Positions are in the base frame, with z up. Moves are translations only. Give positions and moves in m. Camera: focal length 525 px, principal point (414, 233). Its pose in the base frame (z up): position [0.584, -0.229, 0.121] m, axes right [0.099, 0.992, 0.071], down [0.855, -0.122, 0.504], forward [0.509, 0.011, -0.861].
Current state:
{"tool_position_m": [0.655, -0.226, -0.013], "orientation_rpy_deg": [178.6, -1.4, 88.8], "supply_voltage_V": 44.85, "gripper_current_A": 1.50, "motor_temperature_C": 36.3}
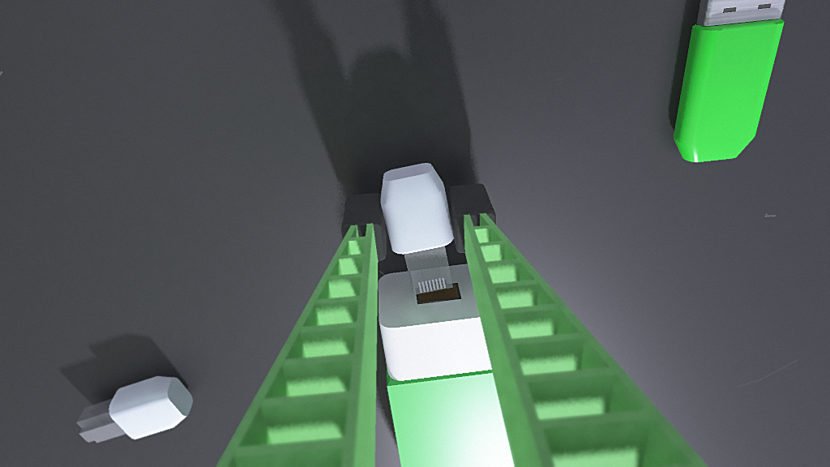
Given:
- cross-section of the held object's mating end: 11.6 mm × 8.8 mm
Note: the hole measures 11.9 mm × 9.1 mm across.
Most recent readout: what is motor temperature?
36.3 C

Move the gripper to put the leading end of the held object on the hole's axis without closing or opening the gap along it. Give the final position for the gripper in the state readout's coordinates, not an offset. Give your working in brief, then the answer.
Now at [0.655, -0.226, -0.013]
Move by [0.000, 0.001, -0.002]
x: 0.655 + 0.000 = 0.655
y: -0.226 + 0.001 = -0.225
z: -0.013 - 0.002 = -0.015
So: [0.655, -0.225, -0.015]
